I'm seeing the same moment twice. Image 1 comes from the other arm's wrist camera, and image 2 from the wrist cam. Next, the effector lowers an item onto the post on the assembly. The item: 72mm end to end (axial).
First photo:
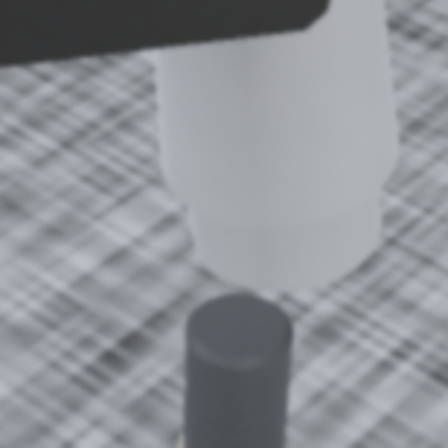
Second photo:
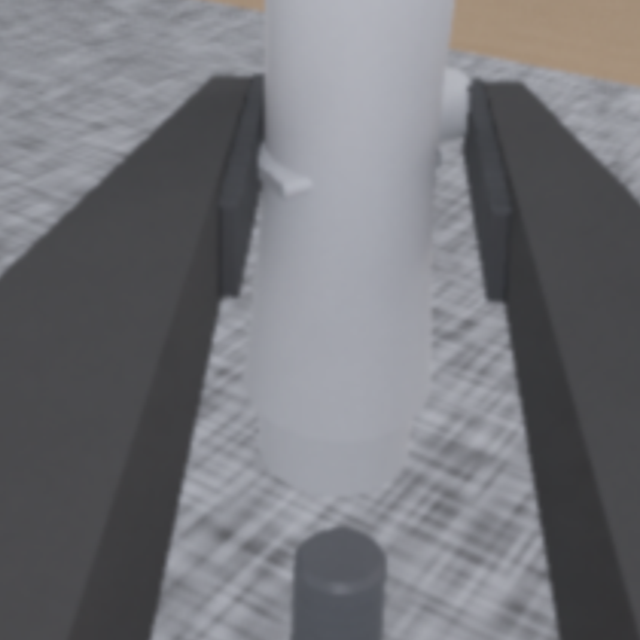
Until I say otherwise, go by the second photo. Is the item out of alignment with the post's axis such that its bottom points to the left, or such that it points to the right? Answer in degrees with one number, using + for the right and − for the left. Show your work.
Bottom at (334, 442)
50 mm back along its center line: (355, 59)
If it were straight, that would be at (353, 42)
The difference has a component of 3.2 px to the right
At about 9.0 px/mm, that's 3.2 / 9.0 = 0.4 mm
Its top leans asin(0.4 / 50) = 0° that way
Final answer: 0
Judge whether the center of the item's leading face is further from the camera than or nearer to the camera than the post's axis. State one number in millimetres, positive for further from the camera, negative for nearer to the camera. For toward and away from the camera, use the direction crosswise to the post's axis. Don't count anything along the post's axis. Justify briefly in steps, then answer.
The second photo: bottom at (334, 442), post at (340, 554)
The first photo: bottom at (286, 231), post at (239, 324)
Let g be the gap along the axis, d the offset away from the second photo's camera, and s the offset to the right in the second photo
s ≈ -1.5 mm
In the second photo it looks 11.9 mm out along the axis: 0.79 g + 0.61 d = 11.9
In the first photo it looks 4.2 mm across the axis (right is positive): 0.99 d - 0.14 s = 4.2
Solving: g = 12.0 mm, d = 4.0 mm
Final answer: 4.0
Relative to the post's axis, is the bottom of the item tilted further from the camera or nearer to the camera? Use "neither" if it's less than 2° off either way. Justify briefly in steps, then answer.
Bottom at (334, 442)
50 mm back along its center line: (355, 59)
If it were straight, that would be at (353, 42)
The difference has a component of 14.3 px nearer to the camera
At about 2.39 px/mm, that's 14.3 / 2.39 = 6.0 mm
Its top leans asin(6.0 / 50) = 7° that way, so its bottom points further from the camera
Final answer: Further
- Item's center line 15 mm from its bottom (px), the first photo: (275, 102)
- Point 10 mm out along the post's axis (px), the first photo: (242, 250)
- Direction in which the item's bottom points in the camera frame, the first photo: [0.11, 0.71, 0.70]
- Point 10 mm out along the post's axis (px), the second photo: (344, 478)
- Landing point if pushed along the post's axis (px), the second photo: (329, 530)
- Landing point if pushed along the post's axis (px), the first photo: (281, 320)
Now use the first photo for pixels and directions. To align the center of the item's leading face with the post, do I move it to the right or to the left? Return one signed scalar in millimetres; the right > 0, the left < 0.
-4.2
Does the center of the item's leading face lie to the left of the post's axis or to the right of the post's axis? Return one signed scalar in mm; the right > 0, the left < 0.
4.2
